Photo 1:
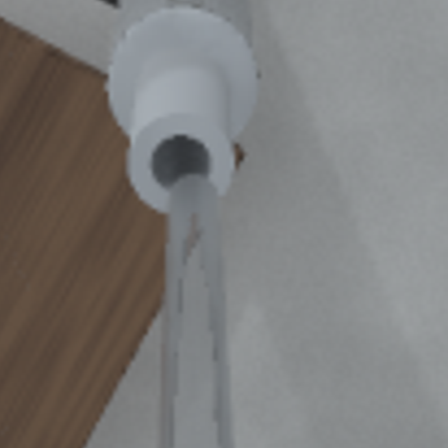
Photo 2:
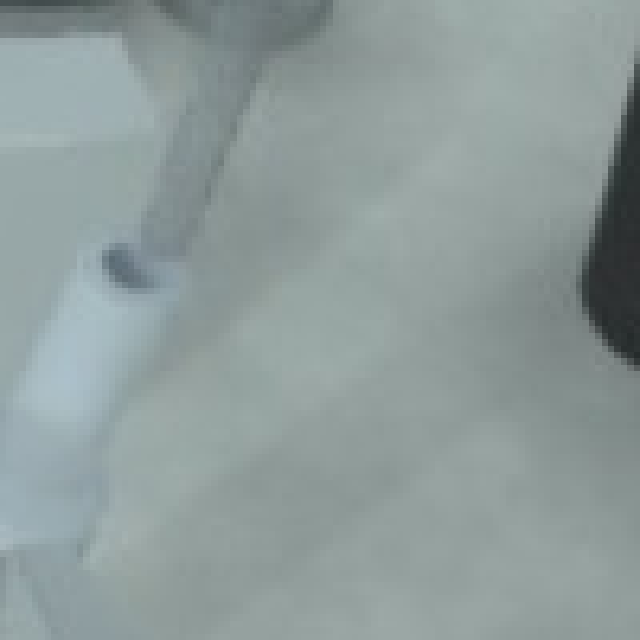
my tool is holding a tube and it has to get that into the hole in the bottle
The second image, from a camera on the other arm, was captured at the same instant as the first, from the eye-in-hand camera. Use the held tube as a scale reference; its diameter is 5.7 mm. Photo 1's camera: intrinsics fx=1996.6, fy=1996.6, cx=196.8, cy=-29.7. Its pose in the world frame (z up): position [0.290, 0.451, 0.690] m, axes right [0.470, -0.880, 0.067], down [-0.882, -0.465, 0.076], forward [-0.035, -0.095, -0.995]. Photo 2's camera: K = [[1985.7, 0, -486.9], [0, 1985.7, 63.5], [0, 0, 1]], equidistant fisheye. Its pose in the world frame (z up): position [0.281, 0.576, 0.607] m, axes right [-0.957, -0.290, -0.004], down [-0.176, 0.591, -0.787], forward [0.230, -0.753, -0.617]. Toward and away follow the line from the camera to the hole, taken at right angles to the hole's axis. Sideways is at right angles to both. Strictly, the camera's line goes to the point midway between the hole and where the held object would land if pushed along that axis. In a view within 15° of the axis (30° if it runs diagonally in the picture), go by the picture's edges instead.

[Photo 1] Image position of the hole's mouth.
(181, 164)

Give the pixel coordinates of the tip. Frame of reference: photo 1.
(193, 199)

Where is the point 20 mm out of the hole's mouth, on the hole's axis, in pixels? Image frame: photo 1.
(179, 221)

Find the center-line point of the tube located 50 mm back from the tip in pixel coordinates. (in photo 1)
(194, 340)

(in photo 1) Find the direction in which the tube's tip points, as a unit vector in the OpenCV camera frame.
[0.00, -0.13, 0.99]

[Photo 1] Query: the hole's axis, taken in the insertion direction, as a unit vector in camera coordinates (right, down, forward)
[0.00, -0.20, 0.98]

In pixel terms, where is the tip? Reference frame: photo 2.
(162, 242)

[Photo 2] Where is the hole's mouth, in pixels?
(133, 268)

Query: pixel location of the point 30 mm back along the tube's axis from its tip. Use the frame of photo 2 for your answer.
(248, 20)

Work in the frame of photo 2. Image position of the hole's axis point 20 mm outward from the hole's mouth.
(200, 125)

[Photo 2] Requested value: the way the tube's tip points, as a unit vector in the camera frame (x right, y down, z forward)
[-0.06, 0.75, 0.66]

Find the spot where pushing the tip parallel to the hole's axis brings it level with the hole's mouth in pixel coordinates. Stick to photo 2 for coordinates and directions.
(155, 256)

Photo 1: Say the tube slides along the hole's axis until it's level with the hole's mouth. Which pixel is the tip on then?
(193, 193)

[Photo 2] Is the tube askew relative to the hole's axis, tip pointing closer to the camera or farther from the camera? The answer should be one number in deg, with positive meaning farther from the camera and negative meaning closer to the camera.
2

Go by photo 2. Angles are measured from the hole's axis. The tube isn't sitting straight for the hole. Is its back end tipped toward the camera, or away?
Toward

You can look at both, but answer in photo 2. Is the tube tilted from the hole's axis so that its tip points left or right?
right

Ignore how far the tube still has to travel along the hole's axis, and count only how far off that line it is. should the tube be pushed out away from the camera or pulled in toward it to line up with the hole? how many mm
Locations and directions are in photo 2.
pulled in toward the camera, 3 mm

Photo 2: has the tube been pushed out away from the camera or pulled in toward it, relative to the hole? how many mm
pushed out away from the camera, 3 mm

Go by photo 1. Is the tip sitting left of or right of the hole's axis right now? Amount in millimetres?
right, 1 mm
